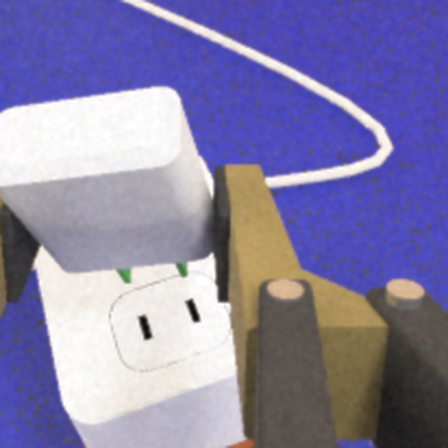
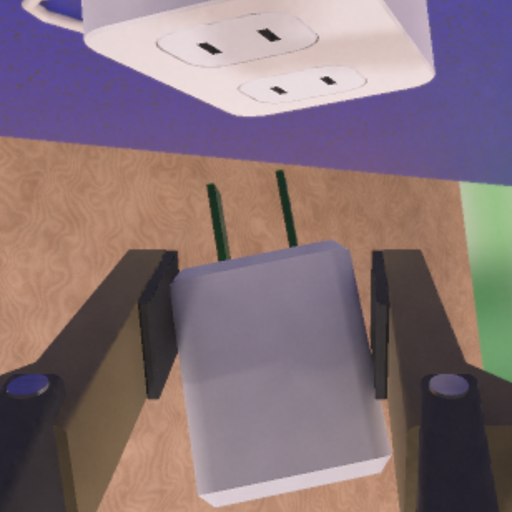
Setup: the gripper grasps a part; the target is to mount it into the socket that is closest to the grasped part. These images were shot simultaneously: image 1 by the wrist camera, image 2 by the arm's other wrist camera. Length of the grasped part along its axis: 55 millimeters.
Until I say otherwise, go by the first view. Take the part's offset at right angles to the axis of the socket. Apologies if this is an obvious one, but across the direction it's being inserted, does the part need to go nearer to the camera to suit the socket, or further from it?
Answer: further
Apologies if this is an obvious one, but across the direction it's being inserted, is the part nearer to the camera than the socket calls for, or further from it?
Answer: nearer
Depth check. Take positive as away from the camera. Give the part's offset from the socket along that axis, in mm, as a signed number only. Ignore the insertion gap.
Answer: -3
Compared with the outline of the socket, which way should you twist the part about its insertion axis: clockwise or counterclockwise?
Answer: Twist it counterclockwise.
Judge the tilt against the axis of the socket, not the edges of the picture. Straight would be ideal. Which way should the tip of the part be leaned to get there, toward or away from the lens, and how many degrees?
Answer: Toward the lens, 8°
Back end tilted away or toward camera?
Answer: toward
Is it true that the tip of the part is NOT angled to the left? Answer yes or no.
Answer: yes
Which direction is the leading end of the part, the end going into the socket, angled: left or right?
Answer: right
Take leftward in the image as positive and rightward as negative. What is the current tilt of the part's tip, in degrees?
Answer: -7°
